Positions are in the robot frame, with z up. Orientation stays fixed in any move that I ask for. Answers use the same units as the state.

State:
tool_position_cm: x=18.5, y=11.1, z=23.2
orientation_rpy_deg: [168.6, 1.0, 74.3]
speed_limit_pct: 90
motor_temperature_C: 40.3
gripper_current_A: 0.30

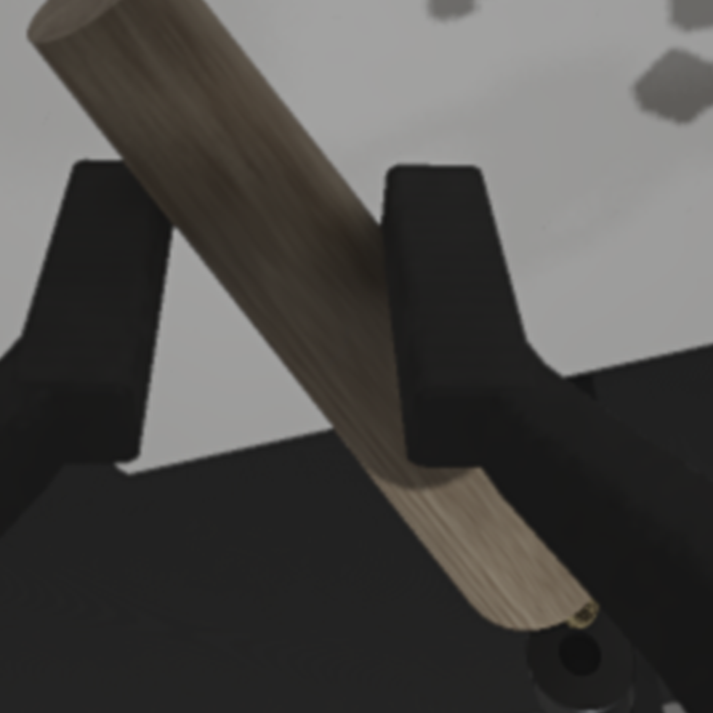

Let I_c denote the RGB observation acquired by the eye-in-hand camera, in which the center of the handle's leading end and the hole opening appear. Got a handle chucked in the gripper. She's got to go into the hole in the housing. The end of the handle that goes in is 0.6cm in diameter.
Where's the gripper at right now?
x=18.5, y=11.1, z=23.2
